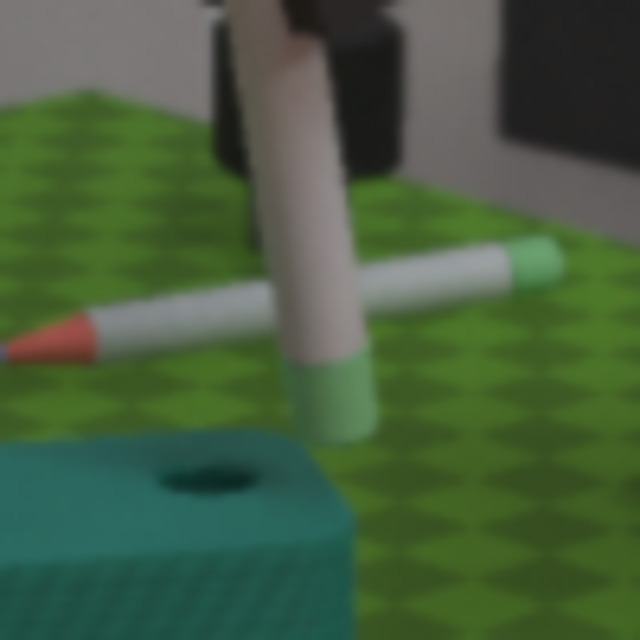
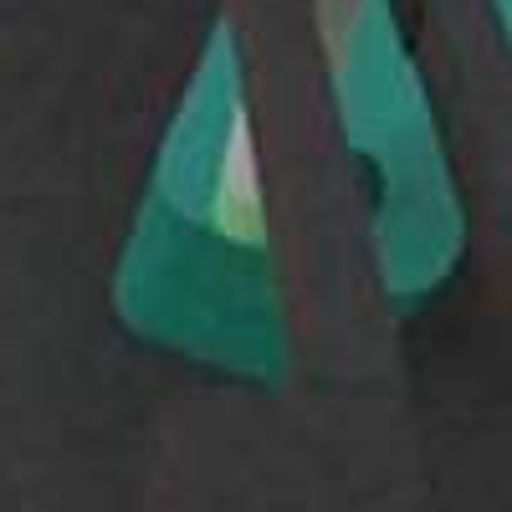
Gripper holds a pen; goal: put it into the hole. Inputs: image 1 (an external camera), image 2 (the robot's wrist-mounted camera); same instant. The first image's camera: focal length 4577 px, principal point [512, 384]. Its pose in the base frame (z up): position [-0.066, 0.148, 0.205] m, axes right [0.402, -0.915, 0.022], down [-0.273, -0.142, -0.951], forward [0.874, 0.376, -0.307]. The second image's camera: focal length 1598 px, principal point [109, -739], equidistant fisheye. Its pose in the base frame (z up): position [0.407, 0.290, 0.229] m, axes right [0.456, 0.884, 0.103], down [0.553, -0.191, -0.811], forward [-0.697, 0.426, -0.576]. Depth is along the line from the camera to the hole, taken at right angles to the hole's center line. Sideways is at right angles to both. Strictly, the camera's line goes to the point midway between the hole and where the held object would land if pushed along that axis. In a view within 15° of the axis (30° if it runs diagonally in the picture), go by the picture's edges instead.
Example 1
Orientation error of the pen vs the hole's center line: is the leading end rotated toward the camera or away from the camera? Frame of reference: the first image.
away
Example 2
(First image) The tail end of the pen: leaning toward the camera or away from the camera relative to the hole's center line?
toward
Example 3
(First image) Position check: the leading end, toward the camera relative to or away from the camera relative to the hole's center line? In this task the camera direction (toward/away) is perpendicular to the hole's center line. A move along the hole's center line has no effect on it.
toward
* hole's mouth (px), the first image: [208, 476]
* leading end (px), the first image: [337, 433]
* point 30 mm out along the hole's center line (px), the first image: [208, 216]
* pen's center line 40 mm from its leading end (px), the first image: [285, 96]
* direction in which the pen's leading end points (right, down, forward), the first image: [0.12, 0.90, 0.43]
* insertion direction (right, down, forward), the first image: [-0.02, 0.95, 0.31]
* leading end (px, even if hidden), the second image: [251, 215]
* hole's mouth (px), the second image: [347, 181]
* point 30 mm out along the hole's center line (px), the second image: [407, 83]
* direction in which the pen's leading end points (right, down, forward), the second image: [-0.09, 0.91, 0.41]
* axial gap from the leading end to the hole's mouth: 7.3 mm
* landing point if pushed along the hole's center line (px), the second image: [241, 235]
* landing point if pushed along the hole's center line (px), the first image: [336, 497]
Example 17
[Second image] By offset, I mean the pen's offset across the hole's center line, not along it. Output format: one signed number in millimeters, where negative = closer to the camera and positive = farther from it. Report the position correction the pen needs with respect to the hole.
13.4
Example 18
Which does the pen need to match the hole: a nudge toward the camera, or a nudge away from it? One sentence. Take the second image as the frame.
It needs a nudge away from the camera.
